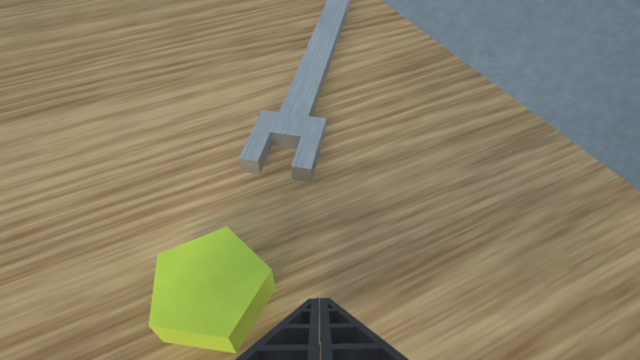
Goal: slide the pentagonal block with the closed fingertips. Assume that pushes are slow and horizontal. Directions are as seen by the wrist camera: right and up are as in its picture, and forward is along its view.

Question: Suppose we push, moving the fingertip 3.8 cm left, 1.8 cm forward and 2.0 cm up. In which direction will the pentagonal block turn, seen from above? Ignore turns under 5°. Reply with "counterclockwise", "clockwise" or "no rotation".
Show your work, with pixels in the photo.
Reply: The push goes from (319, 312) to (234, 253).
In the photo, it goes mostly left.
The center of mass is at (212, 289).
The push's line passes above the center of mass.
Pushing left, above the center of mass, turns it counterclockwise.
Answer: counterclockwise
